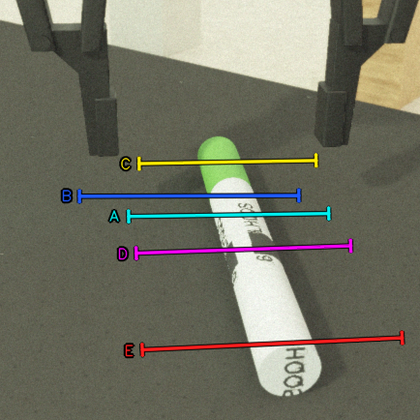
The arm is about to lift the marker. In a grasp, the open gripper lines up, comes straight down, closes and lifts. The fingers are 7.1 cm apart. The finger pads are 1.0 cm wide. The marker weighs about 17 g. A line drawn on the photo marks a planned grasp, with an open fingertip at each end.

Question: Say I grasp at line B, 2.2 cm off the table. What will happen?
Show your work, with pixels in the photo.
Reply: Open fingertips: [79, 196] and [298, 195]
Way in: clear.
Between the pads: nothing. They close 0.5 cm short of it.
Answer: The fingers miss it, and close on air.
